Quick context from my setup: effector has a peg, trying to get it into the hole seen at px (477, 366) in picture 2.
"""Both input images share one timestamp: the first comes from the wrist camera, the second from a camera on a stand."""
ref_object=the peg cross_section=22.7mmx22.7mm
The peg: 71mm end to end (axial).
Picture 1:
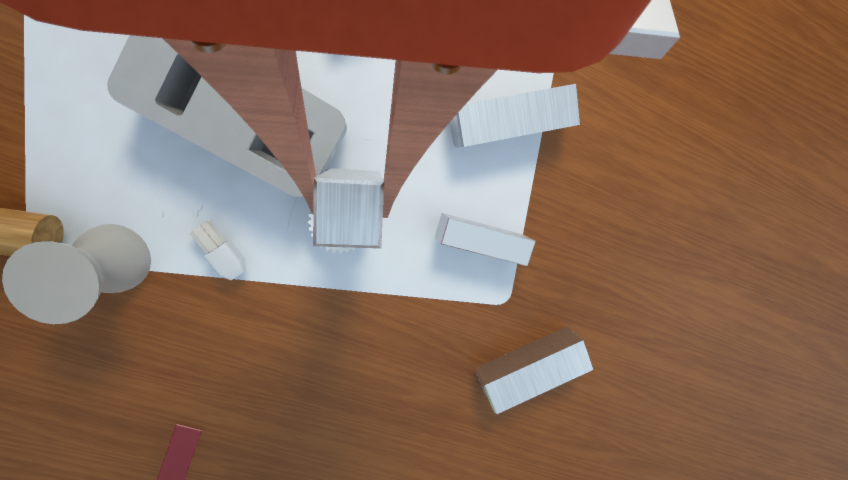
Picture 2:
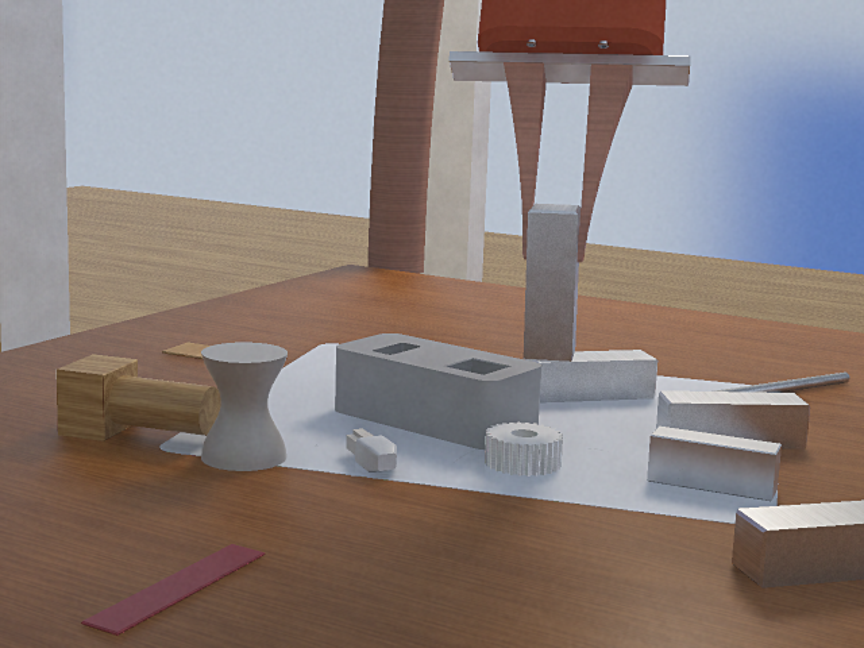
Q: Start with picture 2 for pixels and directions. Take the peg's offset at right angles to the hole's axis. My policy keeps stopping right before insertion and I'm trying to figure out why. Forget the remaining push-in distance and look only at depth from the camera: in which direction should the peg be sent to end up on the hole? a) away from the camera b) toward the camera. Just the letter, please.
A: a
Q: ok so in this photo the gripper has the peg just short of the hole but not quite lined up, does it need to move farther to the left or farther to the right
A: farther to the left
